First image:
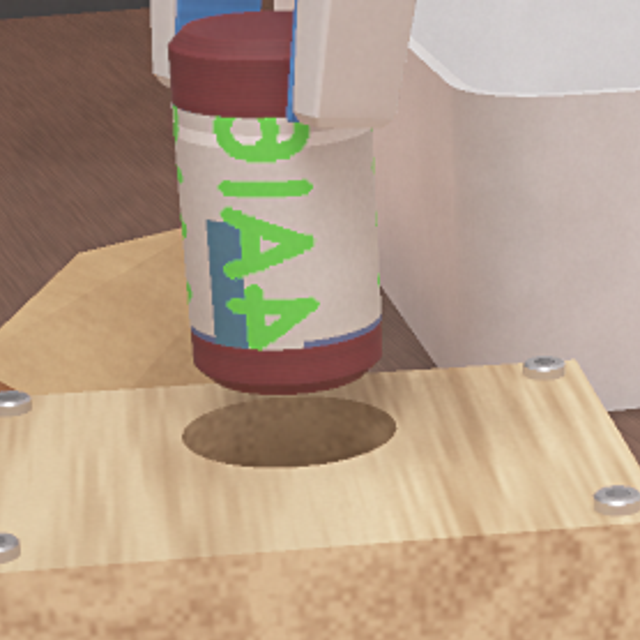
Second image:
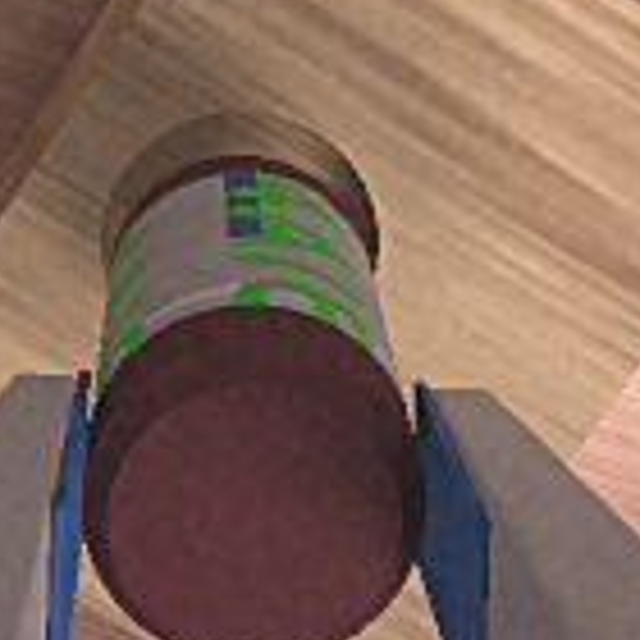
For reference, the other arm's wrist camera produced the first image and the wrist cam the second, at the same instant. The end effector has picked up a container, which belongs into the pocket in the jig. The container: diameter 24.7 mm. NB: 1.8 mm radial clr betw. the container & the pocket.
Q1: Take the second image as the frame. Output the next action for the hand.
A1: It's lined up and straight, so guide it straight in.

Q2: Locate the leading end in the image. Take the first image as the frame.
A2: (289,369)

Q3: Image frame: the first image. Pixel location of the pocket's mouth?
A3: (289,430)

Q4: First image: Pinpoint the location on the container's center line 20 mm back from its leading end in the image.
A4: (279,220)

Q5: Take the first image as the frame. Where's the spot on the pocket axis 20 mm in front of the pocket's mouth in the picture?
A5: (280,283)

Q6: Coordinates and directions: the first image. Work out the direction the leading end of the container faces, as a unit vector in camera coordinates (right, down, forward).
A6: [0.01, 0.91, 0.41]

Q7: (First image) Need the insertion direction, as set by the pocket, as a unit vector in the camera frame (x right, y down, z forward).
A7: [0.01, 0.91, 0.41]

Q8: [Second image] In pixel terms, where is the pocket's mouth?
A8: (239,245)

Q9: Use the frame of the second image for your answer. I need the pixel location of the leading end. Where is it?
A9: (239,270)

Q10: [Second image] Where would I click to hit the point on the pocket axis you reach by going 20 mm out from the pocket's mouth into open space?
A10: (245,331)

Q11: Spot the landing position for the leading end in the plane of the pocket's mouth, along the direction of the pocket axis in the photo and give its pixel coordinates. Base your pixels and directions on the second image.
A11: (237,238)

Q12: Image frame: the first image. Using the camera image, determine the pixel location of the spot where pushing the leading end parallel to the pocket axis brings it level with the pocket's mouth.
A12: (293,428)
